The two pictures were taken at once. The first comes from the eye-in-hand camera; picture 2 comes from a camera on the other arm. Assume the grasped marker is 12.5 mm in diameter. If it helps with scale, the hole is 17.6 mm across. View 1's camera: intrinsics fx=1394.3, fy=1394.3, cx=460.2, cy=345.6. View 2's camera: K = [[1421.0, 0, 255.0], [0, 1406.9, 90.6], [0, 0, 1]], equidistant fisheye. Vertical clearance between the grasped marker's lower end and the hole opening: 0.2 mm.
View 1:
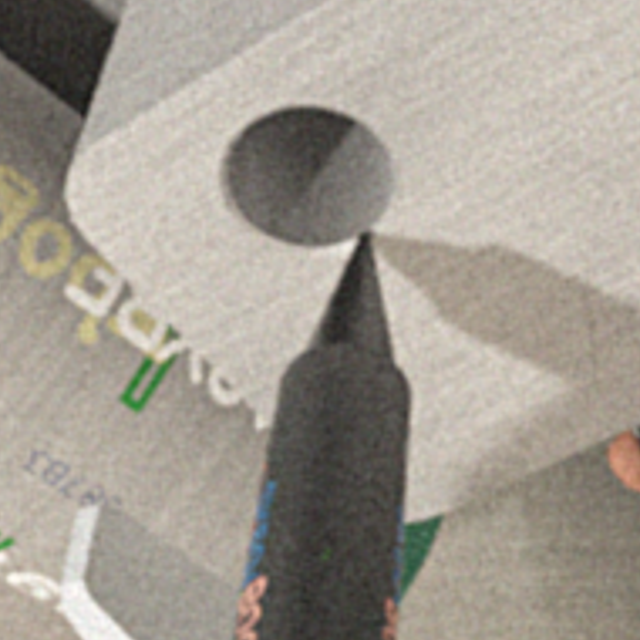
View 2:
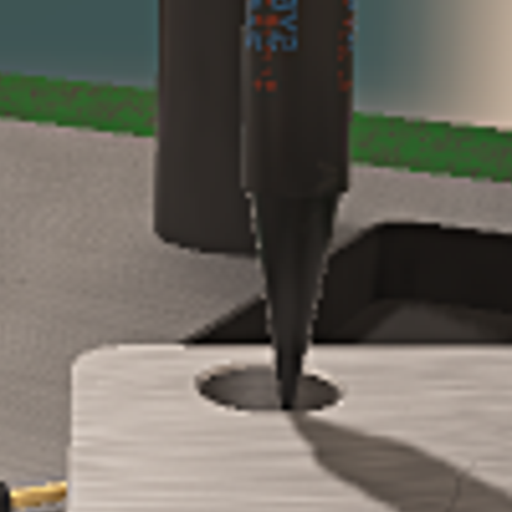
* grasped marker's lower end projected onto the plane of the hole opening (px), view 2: [287, 411]

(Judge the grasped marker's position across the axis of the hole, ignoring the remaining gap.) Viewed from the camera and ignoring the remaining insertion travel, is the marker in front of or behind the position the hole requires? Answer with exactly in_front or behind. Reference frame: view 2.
in_front
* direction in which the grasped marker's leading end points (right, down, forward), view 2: [-0.03, 1.00, 0.09]
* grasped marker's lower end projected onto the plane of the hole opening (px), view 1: [365, 235]

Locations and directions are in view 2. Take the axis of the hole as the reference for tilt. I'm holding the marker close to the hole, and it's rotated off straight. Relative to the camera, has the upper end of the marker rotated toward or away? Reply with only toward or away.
away
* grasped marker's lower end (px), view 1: [365, 236]

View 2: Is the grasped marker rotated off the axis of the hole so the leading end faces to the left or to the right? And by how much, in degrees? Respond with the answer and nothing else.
right, 1 deg
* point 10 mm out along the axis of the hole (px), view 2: [274, 310]
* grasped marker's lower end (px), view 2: [287, 410]
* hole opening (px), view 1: [310, 183]
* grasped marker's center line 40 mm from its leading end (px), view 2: [298, 74]
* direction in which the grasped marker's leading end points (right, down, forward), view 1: [0.01, -0.61, 0.79]
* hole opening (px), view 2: [270, 386]
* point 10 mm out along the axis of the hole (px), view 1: [304, 239]
